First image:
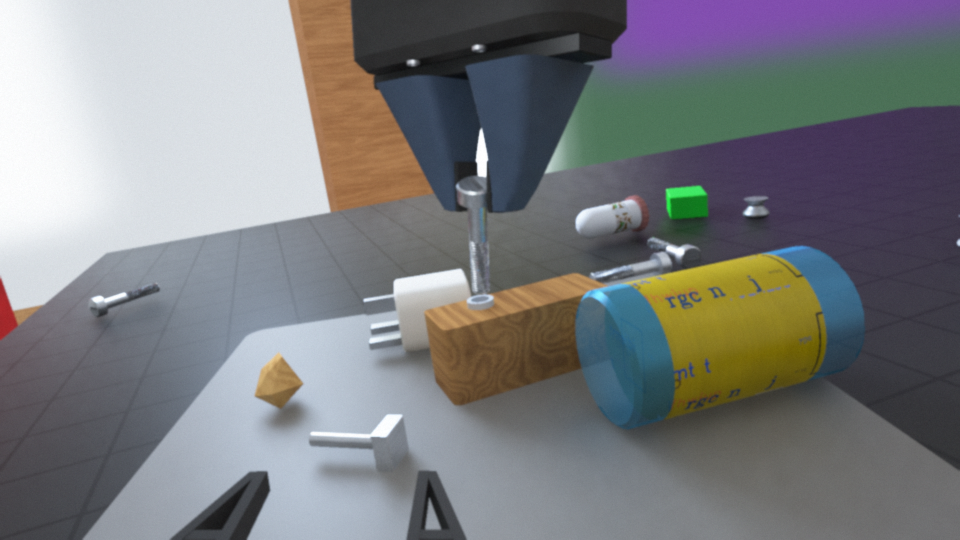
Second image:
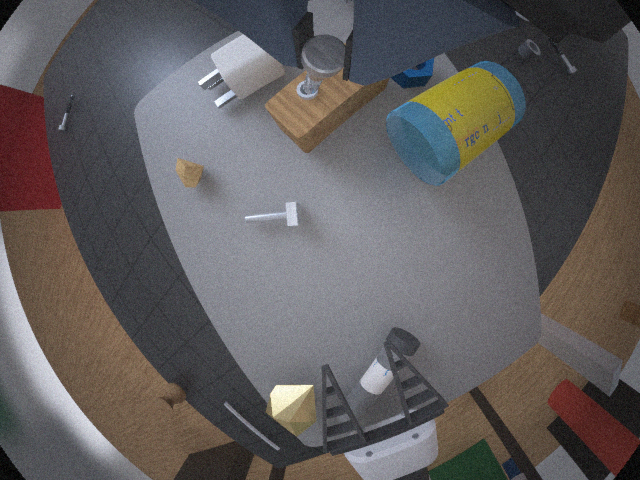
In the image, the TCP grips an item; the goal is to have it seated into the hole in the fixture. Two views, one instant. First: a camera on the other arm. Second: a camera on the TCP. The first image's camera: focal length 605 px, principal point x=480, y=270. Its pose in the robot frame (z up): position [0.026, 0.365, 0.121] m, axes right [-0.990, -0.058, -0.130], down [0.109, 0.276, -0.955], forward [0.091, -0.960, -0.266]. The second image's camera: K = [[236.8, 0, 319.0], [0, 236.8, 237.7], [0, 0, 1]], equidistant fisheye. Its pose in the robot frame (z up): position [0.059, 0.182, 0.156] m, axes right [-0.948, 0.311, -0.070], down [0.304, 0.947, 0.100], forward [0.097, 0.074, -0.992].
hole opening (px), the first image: x=480, y=299
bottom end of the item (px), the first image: x=481, y=289
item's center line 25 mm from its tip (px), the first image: x=478, y=241
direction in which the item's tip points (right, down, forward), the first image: [0.04, 0.82, 0.58]
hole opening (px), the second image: x=307, y=88
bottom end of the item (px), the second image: x=310, y=87
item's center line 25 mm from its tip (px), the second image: x=316, y=74
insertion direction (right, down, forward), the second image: [0.07, -0.10, 0.99]
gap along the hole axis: 5 mm
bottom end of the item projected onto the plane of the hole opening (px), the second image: x=311, y=92
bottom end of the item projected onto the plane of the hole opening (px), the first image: x=482, y=301
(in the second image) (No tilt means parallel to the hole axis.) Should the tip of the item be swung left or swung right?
It should be swung right.
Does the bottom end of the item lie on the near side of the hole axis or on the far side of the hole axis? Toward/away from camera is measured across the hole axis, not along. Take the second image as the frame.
near side
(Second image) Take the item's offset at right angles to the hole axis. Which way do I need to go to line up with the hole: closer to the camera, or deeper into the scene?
Deeper into the scene.
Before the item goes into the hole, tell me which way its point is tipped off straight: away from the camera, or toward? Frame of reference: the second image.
Away
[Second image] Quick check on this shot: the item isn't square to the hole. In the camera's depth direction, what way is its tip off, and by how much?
Away from the camera, 19°
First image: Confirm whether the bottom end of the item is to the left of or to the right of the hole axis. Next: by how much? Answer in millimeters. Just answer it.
1 mm right
